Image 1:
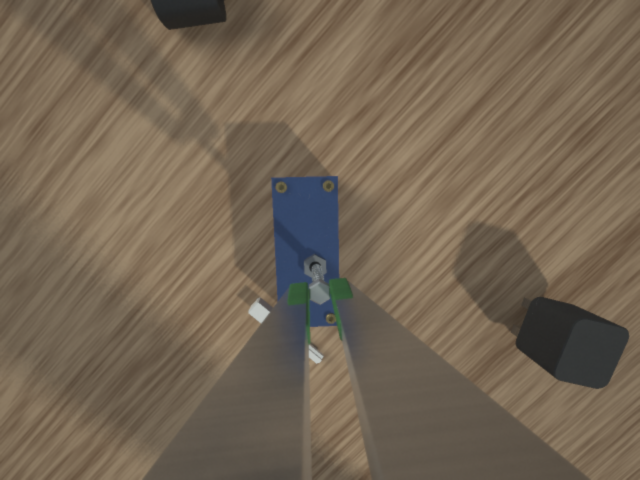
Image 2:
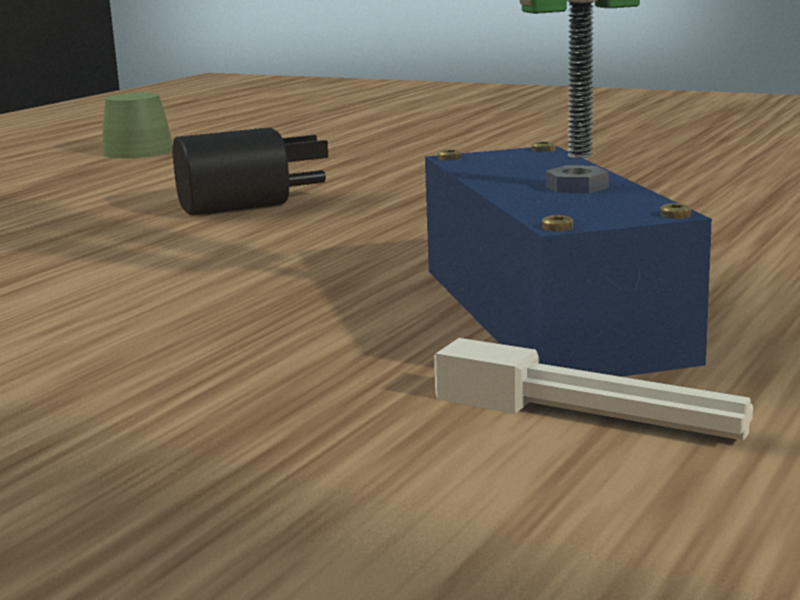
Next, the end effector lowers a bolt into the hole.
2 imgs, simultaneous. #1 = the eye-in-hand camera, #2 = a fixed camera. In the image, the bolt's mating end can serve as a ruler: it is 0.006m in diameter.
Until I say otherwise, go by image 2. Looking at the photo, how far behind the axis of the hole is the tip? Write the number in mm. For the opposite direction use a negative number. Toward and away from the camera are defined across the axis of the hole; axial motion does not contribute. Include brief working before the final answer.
Image 2: tip at [580, 156], hole at [577, 171]
Image 1: tip at [316, 269], hole at [315, 267]
Let g be the gap along the axis, d the offset away from image 2's camera, and s the offset to the right in image 2
s ≈ 0.7 mm
In image 2 it looks 3.5 mm out along the axis: 0.98 g + 0.21 d = 3.5
In image 1 it looks 1.0 mm out along the axis: 0.26 g - 0.87 d + 0.43 s = 1.0
Solving: g = 3.5 mm, d = 0.2 mm
Answer: 0.2

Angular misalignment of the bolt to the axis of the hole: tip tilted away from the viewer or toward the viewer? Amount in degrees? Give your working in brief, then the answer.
If it were straight, the bolt would be seen about 79° from end-on
It's seen about 79° from end-on
Its rear end leans 79 - 79 = 0°
Answer: 0°
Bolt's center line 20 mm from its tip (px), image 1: [318, 279]
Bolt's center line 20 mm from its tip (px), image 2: [580, 69]
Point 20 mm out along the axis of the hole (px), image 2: [577, 85]
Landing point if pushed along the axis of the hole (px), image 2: [580, 170]
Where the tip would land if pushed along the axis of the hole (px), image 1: [316, 267]
